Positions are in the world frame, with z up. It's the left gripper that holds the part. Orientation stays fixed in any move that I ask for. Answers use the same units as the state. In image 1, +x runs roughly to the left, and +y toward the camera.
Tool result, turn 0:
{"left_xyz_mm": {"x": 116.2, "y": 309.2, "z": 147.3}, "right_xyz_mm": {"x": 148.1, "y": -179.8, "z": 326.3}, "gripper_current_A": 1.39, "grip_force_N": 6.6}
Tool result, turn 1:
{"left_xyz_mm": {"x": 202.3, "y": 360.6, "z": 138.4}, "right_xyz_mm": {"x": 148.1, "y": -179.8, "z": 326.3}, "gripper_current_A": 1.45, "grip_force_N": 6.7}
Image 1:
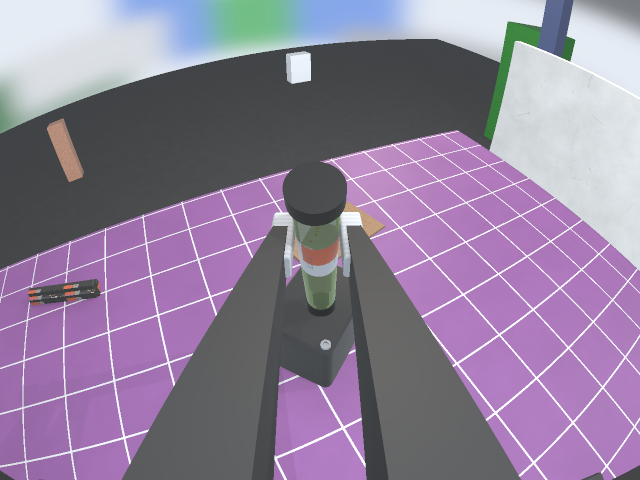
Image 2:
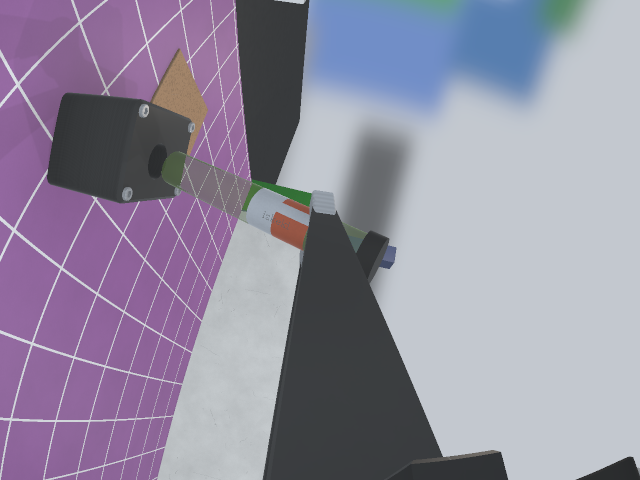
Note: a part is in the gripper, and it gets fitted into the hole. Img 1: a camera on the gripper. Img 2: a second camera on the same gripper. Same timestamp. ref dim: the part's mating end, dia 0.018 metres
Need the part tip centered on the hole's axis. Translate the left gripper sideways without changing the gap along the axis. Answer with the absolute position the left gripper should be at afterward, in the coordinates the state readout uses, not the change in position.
{"x": 202.5, "y": 358.2, "z": 138.4}
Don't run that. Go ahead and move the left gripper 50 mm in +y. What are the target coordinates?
{"x": 202.3, "y": 410.6, "z": 138.4}
